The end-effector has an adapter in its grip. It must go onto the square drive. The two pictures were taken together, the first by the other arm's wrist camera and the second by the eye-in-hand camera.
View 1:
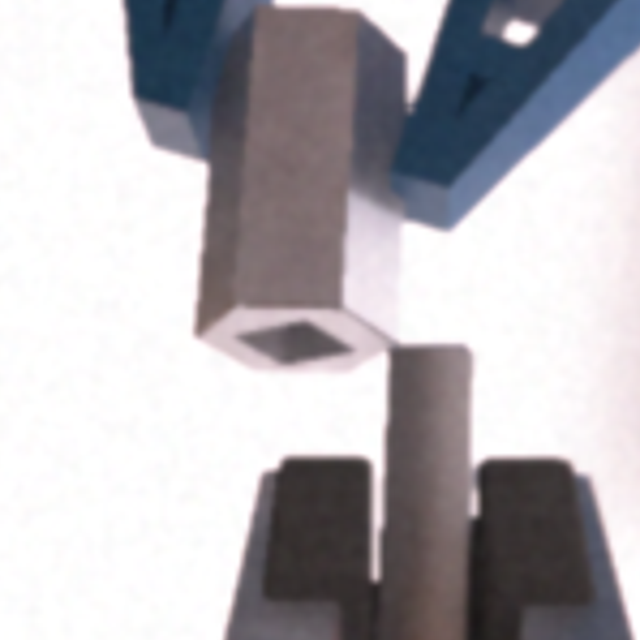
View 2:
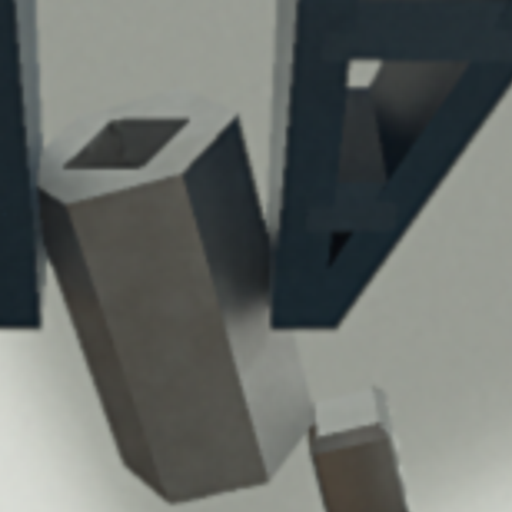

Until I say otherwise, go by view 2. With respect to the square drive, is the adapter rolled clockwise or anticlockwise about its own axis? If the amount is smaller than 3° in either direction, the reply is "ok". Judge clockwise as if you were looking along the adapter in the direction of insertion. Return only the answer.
clockwise
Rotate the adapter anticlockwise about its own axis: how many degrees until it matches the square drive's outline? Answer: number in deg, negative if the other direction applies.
30
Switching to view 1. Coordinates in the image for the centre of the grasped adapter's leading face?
(294, 343)
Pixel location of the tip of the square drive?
(431, 353)
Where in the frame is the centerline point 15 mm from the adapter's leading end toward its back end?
(306, 160)
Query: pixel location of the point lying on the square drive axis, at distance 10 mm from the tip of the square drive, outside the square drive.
(435, 229)
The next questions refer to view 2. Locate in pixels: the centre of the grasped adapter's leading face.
(218, 446)
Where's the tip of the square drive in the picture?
(345, 412)
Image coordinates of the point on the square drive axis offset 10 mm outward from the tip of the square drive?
(318, 296)
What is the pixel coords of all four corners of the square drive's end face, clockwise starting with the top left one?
(309, 401), (377, 385), (383, 423), (313, 440)
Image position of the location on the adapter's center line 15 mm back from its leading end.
(165, 271)
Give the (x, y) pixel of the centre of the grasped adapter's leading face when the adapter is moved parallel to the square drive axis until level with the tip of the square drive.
(219, 447)
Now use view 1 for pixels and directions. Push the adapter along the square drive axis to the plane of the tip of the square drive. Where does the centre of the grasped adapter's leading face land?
(294, 345)
